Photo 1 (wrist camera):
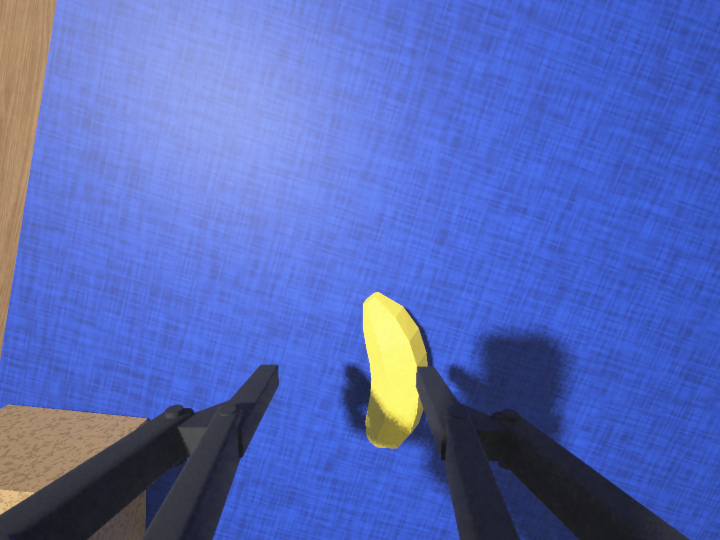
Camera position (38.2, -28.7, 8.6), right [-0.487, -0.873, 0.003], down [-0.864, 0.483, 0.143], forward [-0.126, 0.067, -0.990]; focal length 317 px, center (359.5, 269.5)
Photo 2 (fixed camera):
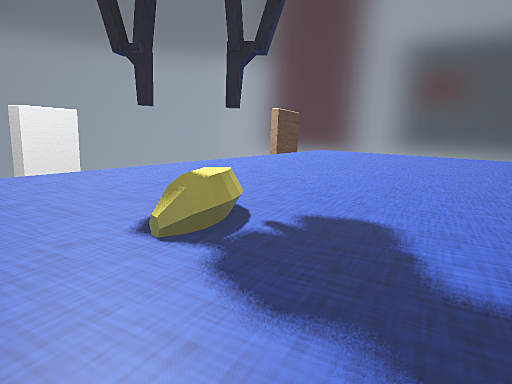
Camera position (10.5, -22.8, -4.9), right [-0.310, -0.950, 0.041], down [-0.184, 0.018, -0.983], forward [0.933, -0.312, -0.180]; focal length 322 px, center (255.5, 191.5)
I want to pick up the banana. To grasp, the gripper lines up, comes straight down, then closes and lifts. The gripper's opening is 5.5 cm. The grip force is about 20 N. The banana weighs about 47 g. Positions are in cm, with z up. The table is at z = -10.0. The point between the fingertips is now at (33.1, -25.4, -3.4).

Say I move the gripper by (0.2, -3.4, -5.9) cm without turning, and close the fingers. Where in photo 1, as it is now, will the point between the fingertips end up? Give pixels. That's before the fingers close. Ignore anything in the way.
(400, 297)

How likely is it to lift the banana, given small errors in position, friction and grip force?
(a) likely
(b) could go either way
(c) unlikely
c
